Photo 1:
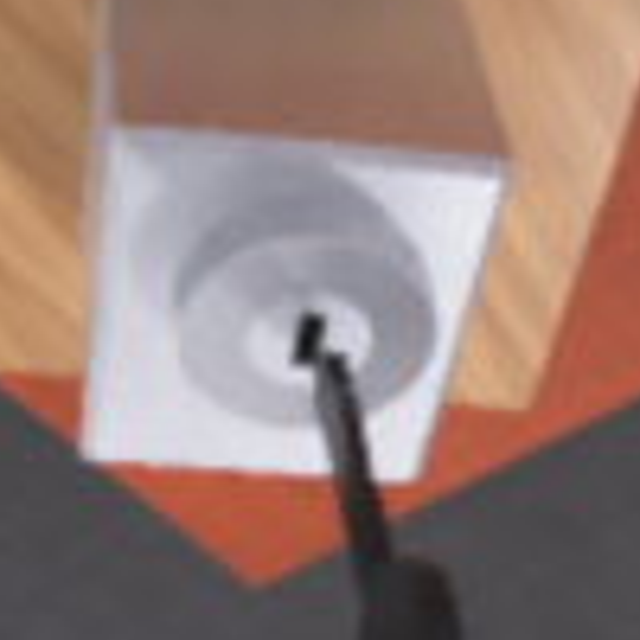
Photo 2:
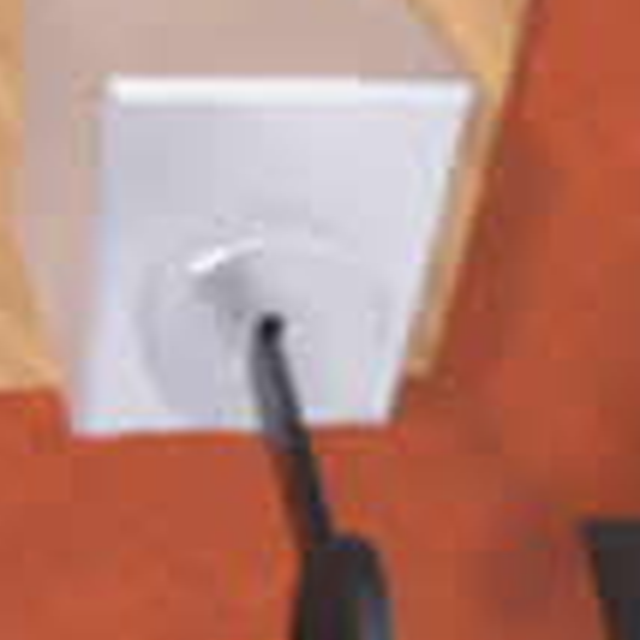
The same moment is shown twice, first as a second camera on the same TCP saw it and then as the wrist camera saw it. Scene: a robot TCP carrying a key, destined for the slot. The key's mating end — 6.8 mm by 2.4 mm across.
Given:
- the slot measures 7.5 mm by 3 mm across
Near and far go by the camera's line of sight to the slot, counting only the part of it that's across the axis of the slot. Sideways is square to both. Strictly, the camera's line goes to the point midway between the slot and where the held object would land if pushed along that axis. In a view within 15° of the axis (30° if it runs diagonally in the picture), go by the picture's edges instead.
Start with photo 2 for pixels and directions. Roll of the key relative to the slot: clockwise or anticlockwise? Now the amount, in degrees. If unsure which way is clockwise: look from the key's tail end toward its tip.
Can't tell exactly from this view: somewhere between 24 degrees clockwise and 7 degrees anticlockwise. A closer look or another angle would help.
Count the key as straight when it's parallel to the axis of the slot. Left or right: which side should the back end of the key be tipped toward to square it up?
Right
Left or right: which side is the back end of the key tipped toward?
Left
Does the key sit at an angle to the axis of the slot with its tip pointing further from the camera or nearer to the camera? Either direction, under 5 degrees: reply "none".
none
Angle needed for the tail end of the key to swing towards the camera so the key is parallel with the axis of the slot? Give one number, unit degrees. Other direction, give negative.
0
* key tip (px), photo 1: (324, 357)
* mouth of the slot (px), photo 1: (308, 340)
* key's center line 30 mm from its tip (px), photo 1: (382, 579)
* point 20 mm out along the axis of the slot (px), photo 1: (326, 486)
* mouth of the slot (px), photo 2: (268, 340)
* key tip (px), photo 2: (258, 345)
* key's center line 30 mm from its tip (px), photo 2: (314, 552)
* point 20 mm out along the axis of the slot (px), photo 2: (321, 463)
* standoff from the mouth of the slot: 1.7 mm
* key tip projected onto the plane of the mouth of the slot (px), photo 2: (254, 336)
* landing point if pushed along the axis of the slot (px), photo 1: (323, 346)
